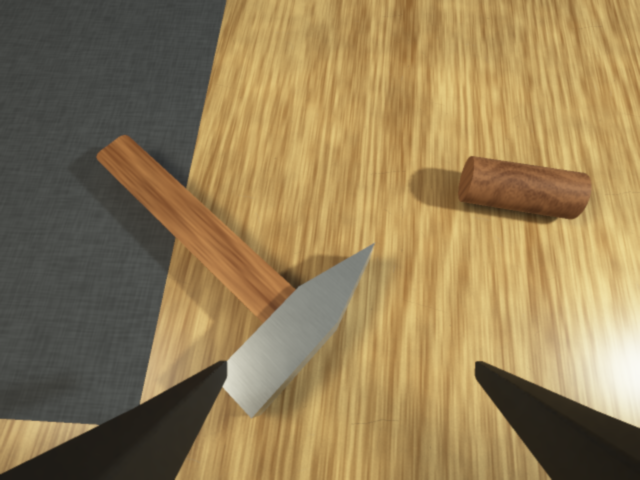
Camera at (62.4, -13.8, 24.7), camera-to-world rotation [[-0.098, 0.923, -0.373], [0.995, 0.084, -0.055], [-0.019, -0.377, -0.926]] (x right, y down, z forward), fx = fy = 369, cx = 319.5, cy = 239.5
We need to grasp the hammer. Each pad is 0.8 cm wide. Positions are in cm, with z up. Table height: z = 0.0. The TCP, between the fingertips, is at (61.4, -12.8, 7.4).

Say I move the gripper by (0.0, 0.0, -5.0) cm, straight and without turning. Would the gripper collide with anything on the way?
Yes.

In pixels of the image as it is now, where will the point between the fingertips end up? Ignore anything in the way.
(345, 373)

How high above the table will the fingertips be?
2.4 cm
